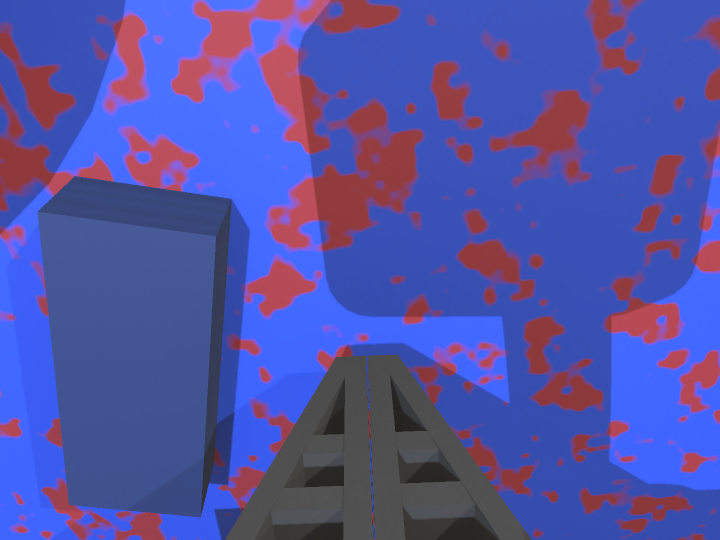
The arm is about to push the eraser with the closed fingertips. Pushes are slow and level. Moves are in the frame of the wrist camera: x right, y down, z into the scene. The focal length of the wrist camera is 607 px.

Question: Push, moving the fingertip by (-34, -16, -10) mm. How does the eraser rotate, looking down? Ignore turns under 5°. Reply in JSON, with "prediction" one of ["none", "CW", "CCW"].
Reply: {"prediction": "CCW"}

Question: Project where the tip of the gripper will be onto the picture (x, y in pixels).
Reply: (136, 295)

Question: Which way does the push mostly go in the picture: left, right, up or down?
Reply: left

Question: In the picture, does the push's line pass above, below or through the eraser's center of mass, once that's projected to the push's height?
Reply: Above it

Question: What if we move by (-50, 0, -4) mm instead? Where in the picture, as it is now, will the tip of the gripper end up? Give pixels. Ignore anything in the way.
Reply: (43, 399)

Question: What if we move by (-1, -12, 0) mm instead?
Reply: (360, 318)
